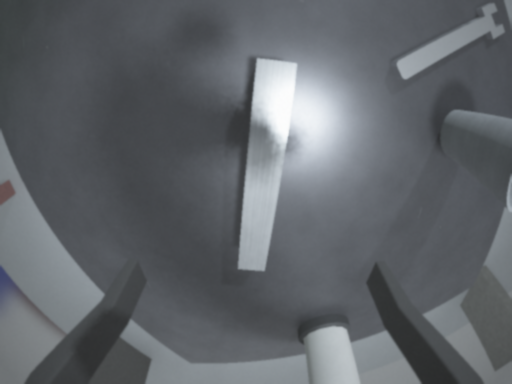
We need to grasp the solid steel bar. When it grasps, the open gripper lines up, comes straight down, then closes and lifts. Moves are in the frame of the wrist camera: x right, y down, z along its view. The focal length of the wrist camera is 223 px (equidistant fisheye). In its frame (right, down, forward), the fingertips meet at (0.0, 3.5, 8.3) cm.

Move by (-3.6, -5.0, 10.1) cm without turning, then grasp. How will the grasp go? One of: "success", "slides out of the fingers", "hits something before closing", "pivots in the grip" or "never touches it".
hits something before closing

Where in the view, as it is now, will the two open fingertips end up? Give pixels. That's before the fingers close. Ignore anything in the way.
(159, 174) and (271, 173)

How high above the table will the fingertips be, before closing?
0.9 cm

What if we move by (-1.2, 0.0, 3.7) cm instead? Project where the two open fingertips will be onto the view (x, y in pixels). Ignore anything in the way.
(153, 249) and (321, 253)

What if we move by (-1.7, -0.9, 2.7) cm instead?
(137, 238) and (318, 243)

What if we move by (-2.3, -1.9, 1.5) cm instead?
(117, 222) and (314, 227)

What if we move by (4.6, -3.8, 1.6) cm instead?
(250, 182) and (427, 185)
